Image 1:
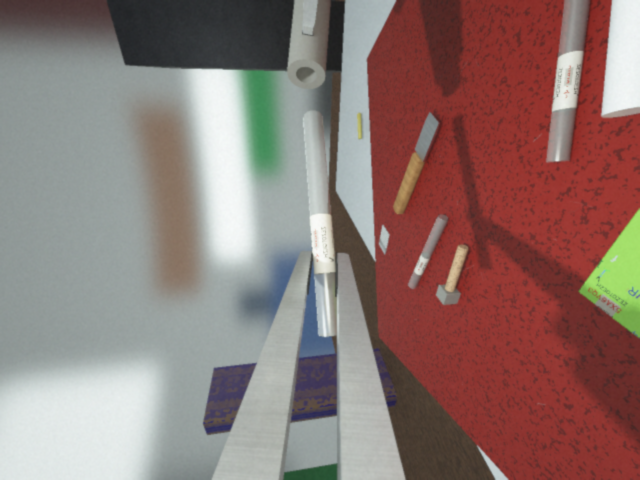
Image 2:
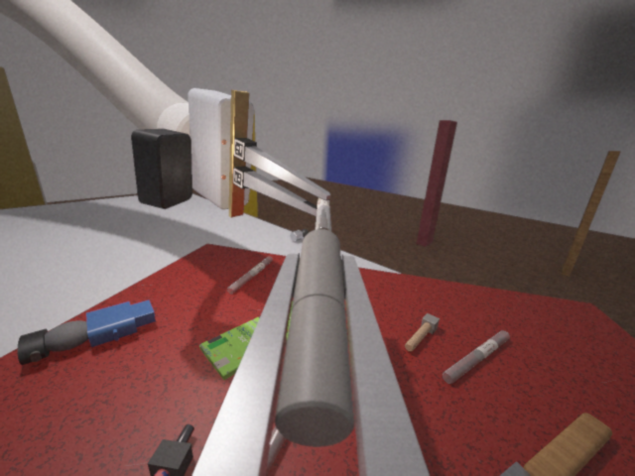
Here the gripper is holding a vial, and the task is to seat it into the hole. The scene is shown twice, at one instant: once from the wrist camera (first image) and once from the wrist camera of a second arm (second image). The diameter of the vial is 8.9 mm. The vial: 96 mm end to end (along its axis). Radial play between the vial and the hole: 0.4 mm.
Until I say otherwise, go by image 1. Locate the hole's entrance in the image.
(306, 75)
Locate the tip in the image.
(312, 116)
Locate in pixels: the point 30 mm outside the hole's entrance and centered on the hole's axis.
(301, 132)
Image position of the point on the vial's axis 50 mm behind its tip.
(321, 221)
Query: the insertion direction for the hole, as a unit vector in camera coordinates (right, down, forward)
[0.07, -0.98, 0.20]
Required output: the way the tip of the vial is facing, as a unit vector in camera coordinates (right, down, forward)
[-0.08, -0.98, 0.19]
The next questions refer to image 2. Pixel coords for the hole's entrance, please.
(321, 246)
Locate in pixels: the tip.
(323, 234)
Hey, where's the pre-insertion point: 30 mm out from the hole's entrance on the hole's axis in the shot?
(322, 219)
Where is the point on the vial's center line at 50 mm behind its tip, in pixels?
(323, 210)
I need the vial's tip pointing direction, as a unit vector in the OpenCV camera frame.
[-0.02, 0.35, -0.94]
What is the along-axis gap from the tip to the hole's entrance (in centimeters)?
2.0 cm
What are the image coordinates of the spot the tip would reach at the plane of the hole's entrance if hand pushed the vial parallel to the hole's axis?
(322, 254)
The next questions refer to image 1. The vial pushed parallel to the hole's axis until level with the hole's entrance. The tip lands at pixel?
(315, 78)
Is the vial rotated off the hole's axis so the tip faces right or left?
Left
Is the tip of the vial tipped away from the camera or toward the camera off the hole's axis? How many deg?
Toward, 0.1°
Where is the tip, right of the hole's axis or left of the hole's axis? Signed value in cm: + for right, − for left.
+0.5
